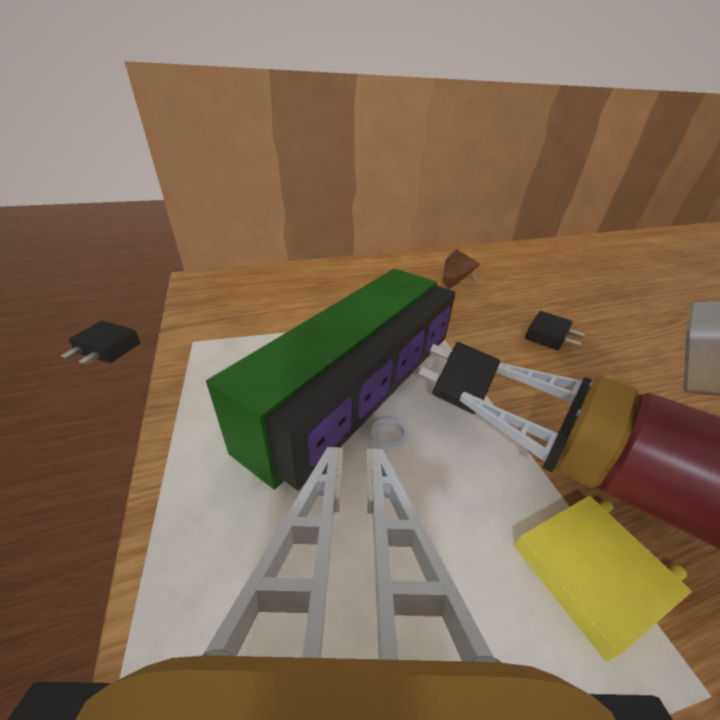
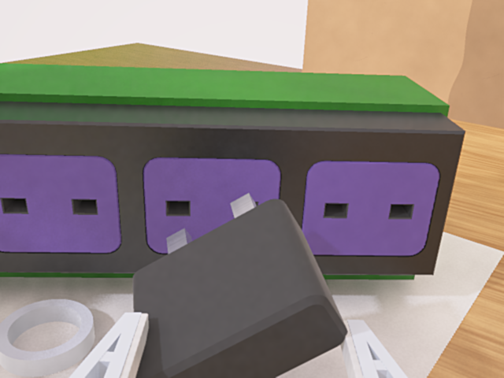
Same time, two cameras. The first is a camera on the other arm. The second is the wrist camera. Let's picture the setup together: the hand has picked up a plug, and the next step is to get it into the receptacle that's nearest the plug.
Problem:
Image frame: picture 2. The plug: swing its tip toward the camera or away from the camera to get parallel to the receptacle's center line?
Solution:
Away
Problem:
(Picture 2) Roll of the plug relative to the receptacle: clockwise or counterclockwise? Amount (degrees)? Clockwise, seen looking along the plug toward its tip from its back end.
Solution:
Counterclockwise, 31°
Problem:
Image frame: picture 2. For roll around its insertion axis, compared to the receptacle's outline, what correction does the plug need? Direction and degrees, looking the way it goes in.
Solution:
Clockwise 31°
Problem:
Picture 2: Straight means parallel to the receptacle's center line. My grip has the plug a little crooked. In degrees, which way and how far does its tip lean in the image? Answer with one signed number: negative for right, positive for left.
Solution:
10°
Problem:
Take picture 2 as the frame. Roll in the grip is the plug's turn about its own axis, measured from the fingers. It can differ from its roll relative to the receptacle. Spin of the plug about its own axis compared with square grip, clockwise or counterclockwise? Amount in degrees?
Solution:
Counterclockwise, 29°
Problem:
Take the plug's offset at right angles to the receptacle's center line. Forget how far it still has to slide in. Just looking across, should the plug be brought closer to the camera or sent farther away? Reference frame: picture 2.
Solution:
farther away
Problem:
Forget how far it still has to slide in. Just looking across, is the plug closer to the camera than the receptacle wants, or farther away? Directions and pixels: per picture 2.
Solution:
closer
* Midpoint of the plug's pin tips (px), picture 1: (425, 359)
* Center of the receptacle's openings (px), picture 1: (410, 355)
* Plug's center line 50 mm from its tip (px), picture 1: (484, 385)
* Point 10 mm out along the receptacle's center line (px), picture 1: (421, 360)
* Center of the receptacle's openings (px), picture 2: (212, 208)
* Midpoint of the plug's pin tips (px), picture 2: (210, 219)
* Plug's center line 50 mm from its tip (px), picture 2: (241, 355)
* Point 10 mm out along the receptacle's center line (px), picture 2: (211, 223)
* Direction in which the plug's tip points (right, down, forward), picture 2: [-0.21, -0.56, 0.81]
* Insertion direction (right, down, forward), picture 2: [-0.05, -0.42, 0.91]
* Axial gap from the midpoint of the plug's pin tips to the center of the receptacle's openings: 13 mm
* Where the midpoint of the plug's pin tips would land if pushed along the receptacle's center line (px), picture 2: (211, 199)
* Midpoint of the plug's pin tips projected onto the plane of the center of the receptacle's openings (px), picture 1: (411, 352)
